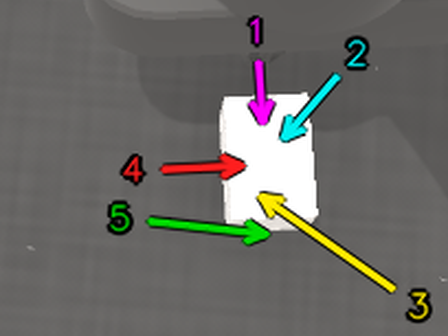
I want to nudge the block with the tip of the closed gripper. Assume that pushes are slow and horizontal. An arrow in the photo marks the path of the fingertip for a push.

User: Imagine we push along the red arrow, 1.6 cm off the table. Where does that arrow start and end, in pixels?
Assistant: From [164, 169] to [241, 165]

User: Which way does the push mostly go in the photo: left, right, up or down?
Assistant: right

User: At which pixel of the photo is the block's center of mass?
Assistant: [266, 164]

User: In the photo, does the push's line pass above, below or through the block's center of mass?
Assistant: Through it

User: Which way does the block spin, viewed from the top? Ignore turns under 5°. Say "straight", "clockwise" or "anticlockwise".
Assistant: straight
